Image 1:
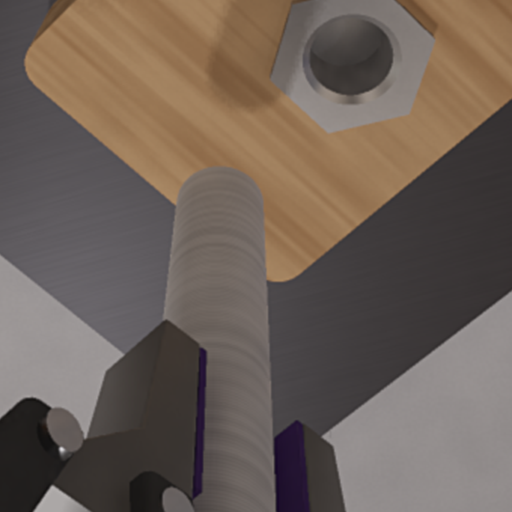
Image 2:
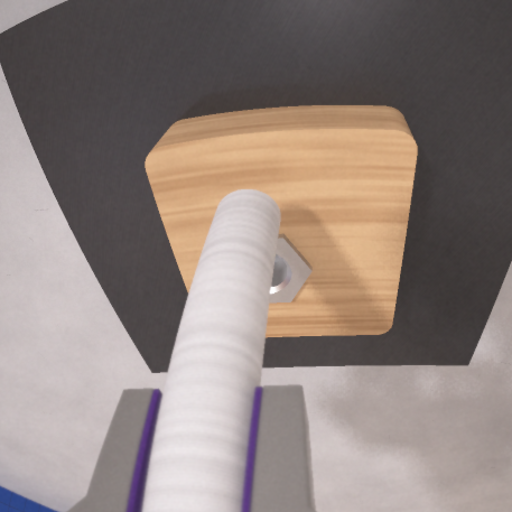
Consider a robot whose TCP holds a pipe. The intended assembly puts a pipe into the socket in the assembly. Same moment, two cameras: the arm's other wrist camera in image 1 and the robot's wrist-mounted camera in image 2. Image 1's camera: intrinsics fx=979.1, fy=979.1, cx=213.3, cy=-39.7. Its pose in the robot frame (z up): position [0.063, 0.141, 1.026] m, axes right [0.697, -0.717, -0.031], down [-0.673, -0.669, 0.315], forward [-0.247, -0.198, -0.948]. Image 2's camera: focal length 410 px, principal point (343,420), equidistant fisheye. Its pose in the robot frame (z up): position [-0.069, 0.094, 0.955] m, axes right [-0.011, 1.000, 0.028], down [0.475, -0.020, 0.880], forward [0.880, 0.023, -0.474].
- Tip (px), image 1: (220,204)
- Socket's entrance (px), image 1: (352,60)
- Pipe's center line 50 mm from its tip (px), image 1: (212,401)
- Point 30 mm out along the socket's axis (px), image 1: (370,134)
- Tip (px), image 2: (248,216)
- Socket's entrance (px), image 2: (262,273)
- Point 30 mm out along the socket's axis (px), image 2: (252,342)
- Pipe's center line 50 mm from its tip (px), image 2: (213,382)
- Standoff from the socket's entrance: 16.5 mm
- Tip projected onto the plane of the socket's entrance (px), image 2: (256,185)
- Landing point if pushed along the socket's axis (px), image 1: (222,160)
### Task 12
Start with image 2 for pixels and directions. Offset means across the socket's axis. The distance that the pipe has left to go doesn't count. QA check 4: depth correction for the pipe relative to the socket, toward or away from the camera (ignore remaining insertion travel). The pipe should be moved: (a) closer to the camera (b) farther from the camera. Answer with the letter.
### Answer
b
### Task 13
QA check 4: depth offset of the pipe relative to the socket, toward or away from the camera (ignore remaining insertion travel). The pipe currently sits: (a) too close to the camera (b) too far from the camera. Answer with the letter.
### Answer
a
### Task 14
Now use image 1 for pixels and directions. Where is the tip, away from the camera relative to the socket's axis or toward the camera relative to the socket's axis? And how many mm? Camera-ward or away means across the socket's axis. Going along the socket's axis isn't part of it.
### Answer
Away, 20.0 mm
